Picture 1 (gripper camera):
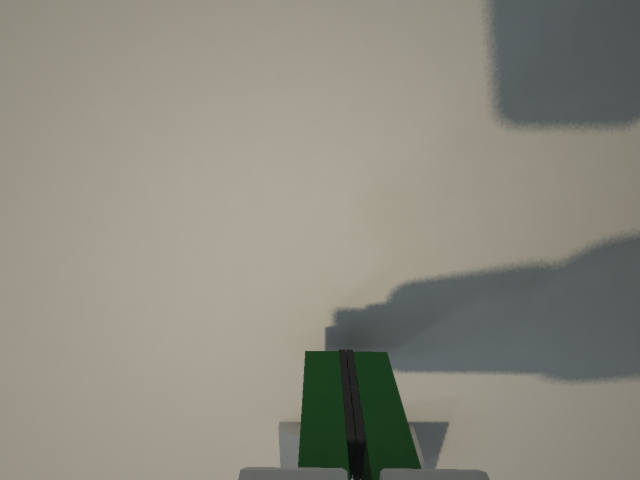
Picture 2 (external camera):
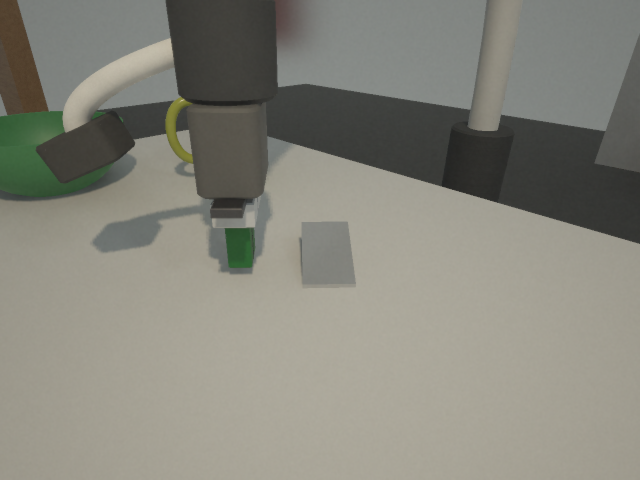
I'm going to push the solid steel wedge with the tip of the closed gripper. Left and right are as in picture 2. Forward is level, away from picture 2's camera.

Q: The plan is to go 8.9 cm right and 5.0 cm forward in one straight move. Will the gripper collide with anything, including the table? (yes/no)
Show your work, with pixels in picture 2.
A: Path of the gripper's tip: (242, 258) to (361, 229)
Height above the table: 0.9 cm to 0.9 cm
After 3.9 cm, a finger hits the solid steel wedge at (302, 244).
Answer: yes
